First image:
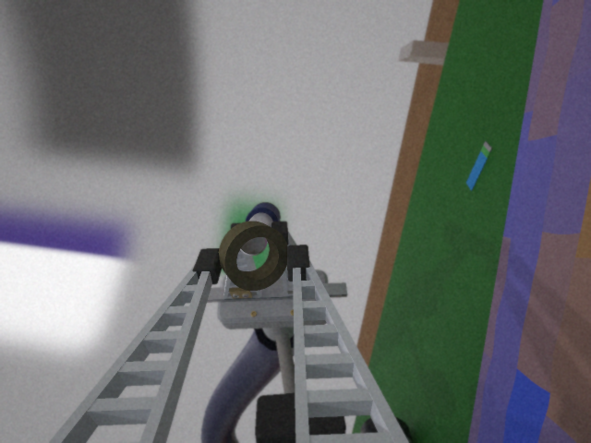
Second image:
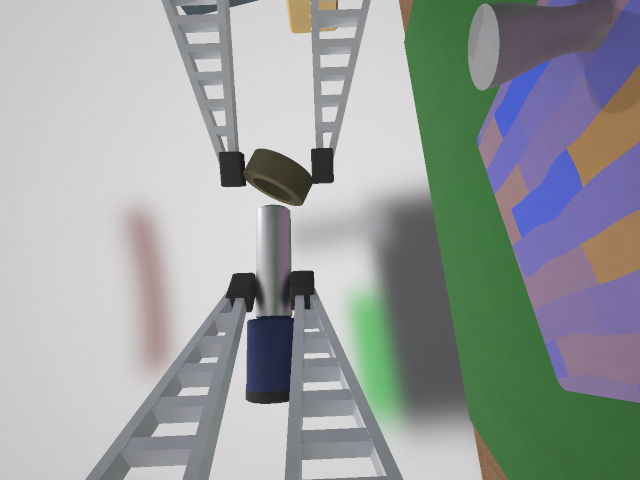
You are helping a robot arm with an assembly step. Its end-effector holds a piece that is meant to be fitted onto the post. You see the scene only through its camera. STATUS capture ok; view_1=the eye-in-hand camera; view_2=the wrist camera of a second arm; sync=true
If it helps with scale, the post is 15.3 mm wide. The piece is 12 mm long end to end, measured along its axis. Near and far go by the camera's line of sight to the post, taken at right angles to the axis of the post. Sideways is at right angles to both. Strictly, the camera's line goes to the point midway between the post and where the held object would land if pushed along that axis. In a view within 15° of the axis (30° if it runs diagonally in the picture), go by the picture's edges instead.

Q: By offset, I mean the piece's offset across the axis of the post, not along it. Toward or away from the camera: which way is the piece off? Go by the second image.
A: Toward the camera
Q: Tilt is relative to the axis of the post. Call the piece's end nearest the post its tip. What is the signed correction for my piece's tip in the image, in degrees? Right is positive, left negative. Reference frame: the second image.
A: 26°
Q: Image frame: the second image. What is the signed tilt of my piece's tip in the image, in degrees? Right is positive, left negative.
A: -26°
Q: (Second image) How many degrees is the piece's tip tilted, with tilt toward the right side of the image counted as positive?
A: -26°
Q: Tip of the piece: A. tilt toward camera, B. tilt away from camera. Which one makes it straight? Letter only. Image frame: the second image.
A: A
